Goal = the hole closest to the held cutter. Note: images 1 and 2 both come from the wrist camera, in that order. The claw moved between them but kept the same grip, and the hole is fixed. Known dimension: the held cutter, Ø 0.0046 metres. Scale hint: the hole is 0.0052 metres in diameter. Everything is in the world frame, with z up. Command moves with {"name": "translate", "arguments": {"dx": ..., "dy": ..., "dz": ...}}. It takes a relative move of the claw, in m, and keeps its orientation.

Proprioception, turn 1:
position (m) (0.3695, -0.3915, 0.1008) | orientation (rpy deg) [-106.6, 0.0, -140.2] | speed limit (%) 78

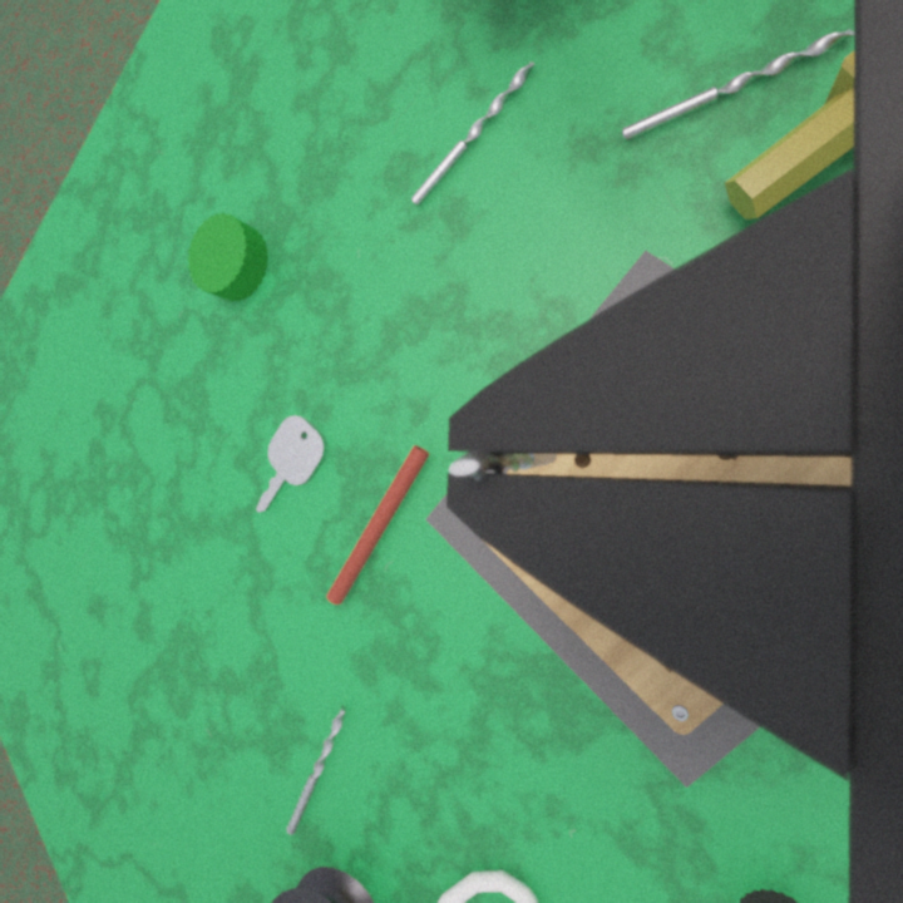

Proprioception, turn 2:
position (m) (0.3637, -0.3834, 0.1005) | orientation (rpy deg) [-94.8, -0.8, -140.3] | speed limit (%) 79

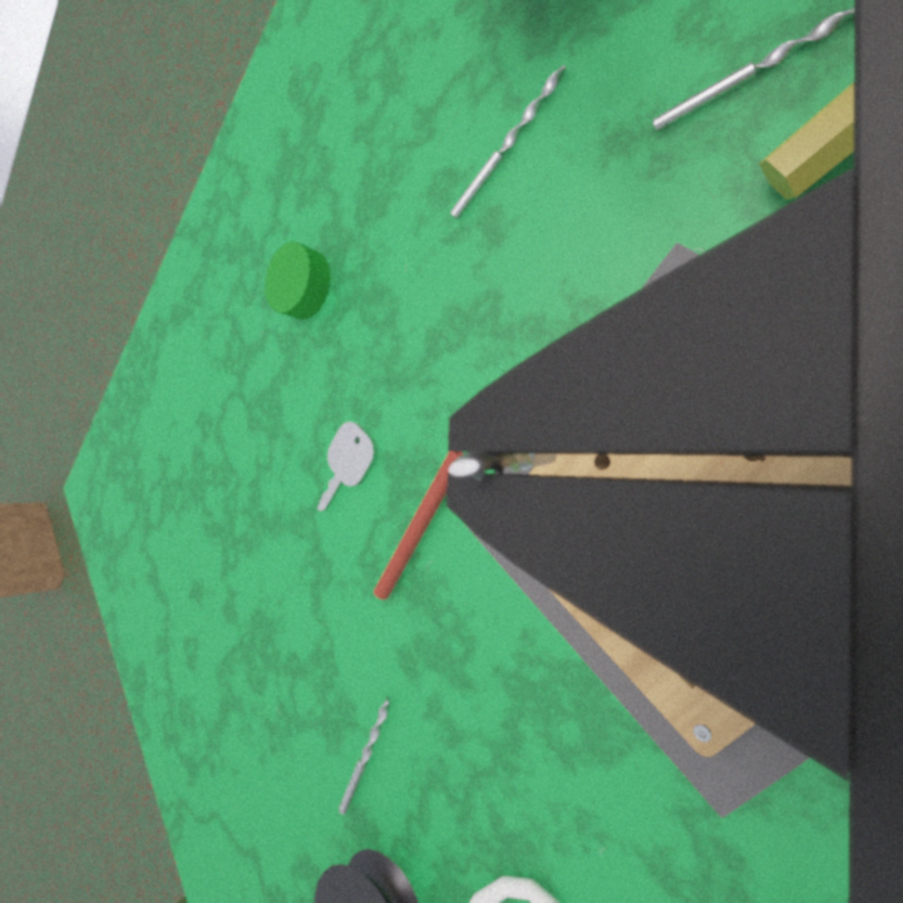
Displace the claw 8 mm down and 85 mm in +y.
{"name": "translate", "arguments": {"dx": 0.0000, "dy": 0.0850, "dz": -0.0080}}

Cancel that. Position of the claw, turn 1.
(0.3695, -0.3915, 0.1008)
